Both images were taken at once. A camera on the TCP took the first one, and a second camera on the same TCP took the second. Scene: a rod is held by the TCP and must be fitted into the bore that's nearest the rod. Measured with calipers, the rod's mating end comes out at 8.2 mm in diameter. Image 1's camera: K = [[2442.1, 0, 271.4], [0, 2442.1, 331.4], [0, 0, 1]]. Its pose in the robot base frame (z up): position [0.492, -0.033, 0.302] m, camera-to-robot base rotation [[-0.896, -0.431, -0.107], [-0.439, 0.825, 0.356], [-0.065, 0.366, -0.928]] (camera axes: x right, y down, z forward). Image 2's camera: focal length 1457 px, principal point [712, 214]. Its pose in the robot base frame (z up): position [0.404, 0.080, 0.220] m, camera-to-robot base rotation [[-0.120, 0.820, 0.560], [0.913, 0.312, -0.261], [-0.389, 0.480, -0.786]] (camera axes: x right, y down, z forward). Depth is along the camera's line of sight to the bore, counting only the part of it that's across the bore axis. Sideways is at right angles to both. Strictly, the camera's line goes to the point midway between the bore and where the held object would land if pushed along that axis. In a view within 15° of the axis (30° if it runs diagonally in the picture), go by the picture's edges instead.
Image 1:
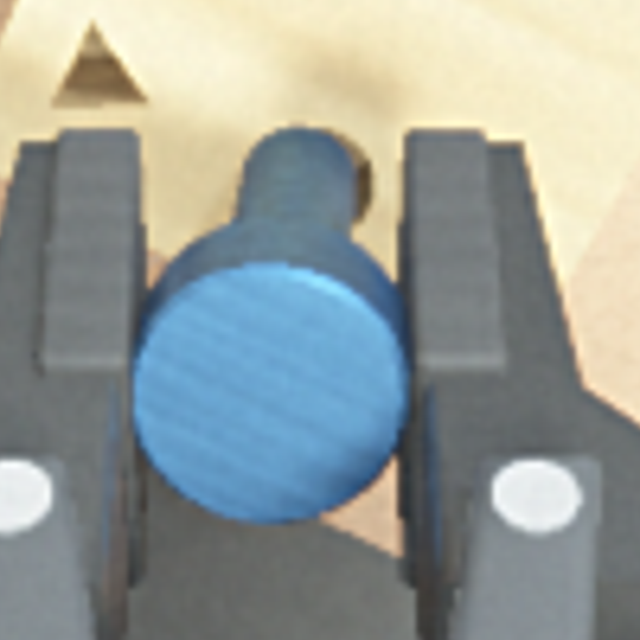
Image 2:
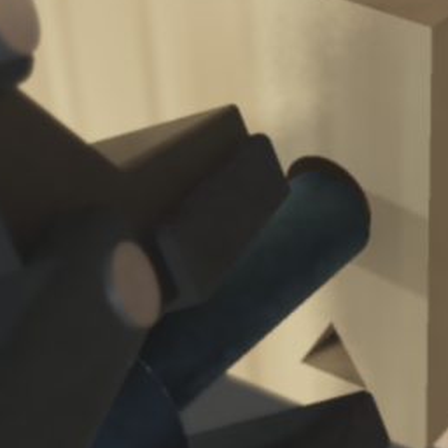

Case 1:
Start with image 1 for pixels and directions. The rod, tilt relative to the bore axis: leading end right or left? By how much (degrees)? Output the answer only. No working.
1° left
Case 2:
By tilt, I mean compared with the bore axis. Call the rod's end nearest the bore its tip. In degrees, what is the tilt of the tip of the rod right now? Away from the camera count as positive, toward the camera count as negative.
-2°
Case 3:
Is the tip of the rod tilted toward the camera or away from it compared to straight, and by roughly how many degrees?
Toward the camera, 2°
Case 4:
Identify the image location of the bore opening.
[315, 184]
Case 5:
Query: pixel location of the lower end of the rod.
[298, 180]
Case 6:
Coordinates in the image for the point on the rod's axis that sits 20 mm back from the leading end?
[283, 288]
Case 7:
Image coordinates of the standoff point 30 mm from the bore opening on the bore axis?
[290, 339]
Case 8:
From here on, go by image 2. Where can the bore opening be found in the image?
[327, 200]
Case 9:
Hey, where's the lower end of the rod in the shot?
[327, 215]
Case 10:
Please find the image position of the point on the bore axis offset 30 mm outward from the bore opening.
[63, 411]
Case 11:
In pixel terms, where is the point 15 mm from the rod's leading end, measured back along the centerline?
[215, 308]
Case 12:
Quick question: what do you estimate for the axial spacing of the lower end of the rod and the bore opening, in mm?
0.3
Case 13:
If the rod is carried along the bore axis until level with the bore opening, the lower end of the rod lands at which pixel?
[329, 213]
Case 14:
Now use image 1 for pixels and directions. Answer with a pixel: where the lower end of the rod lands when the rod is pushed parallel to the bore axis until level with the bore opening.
[298, 179]
